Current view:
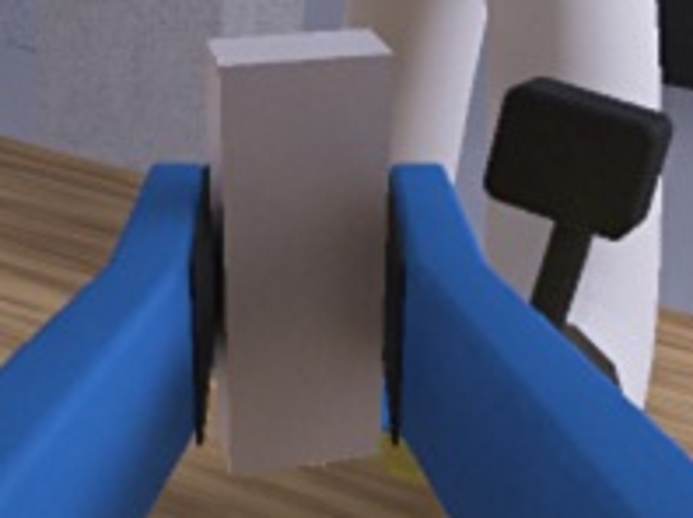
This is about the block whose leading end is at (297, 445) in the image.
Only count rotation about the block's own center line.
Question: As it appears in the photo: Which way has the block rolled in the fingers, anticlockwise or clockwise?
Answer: Anticlockwise
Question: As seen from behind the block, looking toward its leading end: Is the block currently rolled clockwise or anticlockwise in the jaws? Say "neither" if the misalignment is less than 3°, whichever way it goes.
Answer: Anticlockwise
